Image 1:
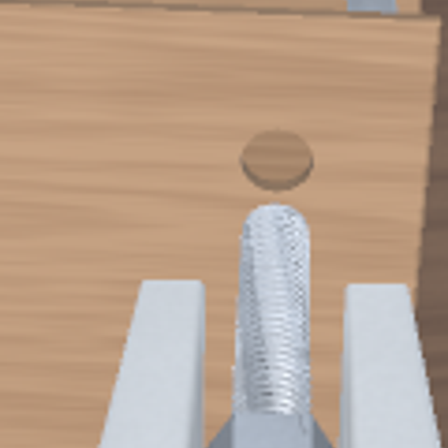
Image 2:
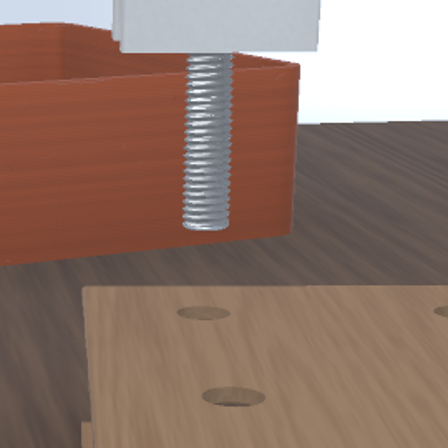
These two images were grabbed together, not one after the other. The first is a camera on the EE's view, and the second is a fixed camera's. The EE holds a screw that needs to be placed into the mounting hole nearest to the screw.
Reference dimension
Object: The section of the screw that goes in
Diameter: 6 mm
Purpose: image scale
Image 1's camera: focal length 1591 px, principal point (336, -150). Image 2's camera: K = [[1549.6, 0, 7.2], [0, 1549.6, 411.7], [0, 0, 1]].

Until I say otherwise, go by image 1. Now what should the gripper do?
It's lined up and straight, so slide it straight in.
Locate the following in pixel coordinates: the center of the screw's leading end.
(275, 230)
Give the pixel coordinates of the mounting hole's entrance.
(277, 160)
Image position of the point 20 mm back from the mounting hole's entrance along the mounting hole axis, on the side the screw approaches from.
(274, 294)
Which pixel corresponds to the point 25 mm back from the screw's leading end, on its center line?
(271, 432)
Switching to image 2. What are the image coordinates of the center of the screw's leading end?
(205, 226)
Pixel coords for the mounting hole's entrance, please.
(203, 312)
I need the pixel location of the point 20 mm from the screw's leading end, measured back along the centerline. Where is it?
(210, 63)
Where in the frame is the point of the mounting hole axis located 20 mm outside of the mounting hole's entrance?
(208, 156)
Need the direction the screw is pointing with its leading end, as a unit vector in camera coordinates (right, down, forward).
[0.01, 0.95, 0.32]
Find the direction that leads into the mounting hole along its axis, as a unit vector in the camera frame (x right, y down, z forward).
[0.01, 0.95, 0.32]
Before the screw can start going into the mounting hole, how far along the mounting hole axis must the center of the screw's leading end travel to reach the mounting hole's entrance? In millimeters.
11.3 mm
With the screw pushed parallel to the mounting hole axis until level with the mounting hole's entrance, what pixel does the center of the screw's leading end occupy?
(202, 313)
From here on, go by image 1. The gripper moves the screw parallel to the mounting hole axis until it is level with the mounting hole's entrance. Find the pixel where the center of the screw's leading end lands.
(277, 160)
